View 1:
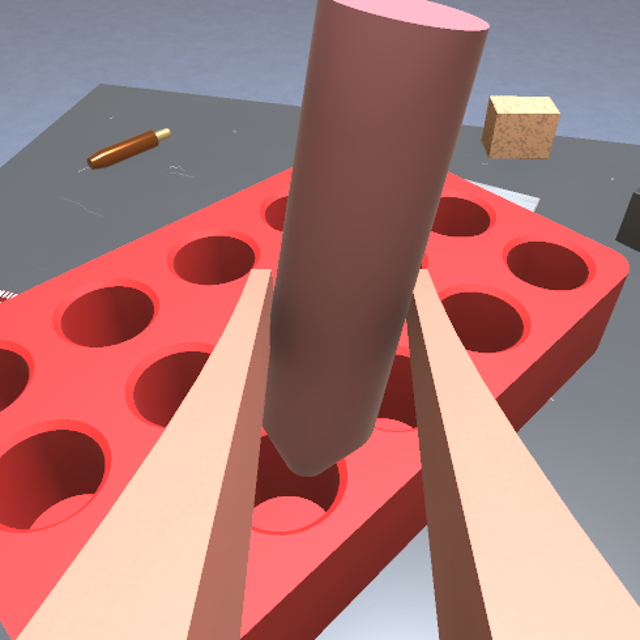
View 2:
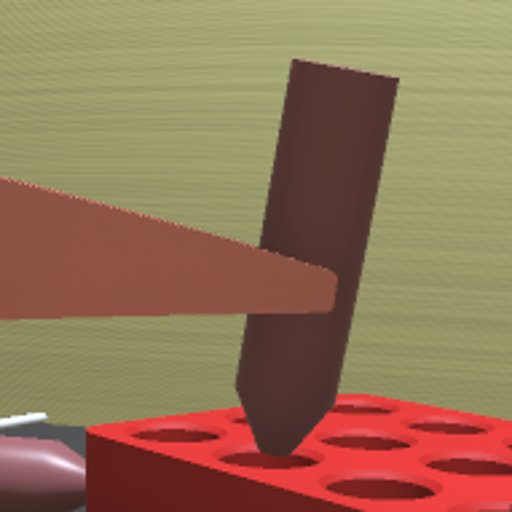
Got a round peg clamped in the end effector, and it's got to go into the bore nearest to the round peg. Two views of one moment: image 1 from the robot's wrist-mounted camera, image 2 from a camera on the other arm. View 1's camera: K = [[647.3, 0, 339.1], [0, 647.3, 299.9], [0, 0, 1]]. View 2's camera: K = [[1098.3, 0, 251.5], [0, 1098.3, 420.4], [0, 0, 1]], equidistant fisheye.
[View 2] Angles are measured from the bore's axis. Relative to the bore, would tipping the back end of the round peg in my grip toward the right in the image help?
No

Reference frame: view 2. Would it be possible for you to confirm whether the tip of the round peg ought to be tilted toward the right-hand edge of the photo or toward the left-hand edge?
It ought to be tilted toward the right-hand edge.

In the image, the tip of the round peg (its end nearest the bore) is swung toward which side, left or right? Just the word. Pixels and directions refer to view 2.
left

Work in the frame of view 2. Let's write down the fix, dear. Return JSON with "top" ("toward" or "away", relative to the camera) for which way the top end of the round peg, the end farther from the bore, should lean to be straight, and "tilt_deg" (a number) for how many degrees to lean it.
{"top": "away", "tilt_deg": 9}

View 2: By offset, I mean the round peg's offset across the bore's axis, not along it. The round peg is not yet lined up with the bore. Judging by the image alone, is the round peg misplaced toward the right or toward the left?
Toward the right

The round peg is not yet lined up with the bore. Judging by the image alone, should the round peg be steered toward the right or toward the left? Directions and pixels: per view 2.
Toward the left

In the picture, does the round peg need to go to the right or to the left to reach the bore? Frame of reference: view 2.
It needs to go to the left.

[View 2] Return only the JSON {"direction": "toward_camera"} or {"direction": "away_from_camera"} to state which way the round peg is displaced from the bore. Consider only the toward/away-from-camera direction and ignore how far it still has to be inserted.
{"direction": "toward_camera"}

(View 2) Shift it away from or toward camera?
Away

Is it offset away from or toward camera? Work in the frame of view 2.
Toward
